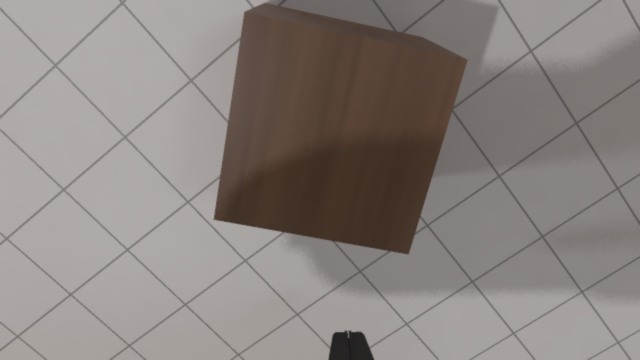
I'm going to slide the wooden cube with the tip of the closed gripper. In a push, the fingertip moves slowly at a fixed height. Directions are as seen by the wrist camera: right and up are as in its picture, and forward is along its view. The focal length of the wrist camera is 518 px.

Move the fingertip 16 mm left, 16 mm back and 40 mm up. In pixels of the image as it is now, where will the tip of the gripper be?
(263, 139)

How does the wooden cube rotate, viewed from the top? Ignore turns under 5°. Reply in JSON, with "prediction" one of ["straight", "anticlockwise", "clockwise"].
{"prediction": "clockwise"}

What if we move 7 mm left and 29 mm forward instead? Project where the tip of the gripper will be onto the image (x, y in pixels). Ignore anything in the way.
(315, 304)

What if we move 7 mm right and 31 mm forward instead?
(366, 303)
